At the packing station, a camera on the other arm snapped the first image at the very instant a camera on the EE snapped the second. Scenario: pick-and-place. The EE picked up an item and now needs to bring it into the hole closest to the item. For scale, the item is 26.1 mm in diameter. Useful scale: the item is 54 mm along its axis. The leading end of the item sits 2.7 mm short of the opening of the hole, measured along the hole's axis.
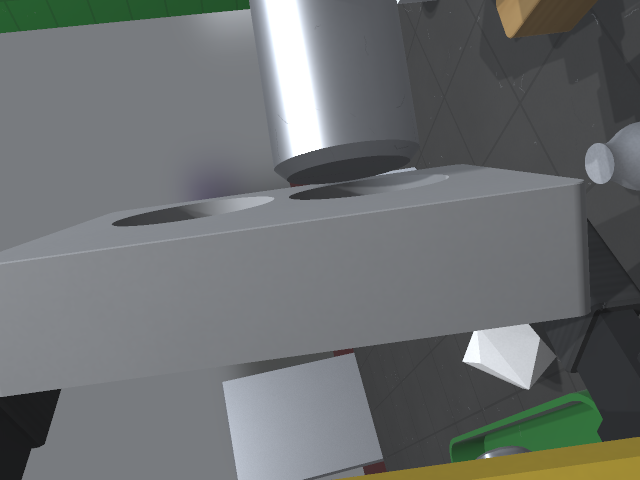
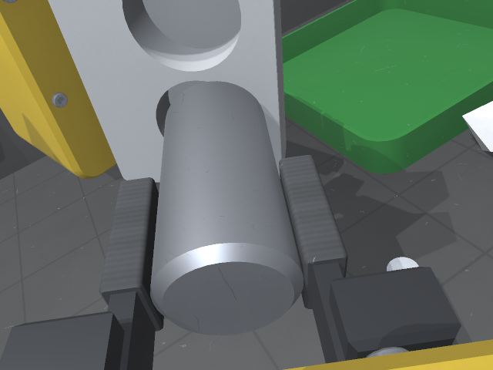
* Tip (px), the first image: (348, 171)
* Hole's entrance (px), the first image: (367, 186)
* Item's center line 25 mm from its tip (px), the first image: (327, 35)
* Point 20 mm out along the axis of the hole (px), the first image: (353, 65)
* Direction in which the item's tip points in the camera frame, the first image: [0.15, 0.99, -0.04]
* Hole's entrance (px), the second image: (204, 124)
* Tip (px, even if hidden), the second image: (215, 122)
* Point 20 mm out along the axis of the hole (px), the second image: (187, 173)
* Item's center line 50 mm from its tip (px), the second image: (227, 280)
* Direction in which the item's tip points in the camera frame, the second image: [-0.10, -0.67, 0.73]
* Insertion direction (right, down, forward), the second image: [0.13, -0.70, 0.71]
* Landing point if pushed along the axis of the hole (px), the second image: (217, 116)
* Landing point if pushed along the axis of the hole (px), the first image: (350, 186)
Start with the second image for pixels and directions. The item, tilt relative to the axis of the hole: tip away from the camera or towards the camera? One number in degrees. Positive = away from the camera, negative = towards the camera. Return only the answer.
+6
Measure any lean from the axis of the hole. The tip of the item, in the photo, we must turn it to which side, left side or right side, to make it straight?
right
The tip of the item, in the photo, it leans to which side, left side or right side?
left
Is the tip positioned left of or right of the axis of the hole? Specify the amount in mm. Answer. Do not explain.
Right, 3 mm
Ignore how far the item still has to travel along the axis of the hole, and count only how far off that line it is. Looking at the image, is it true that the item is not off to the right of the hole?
No
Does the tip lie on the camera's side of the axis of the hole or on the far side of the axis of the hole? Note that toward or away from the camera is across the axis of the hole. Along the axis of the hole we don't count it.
Camera's side
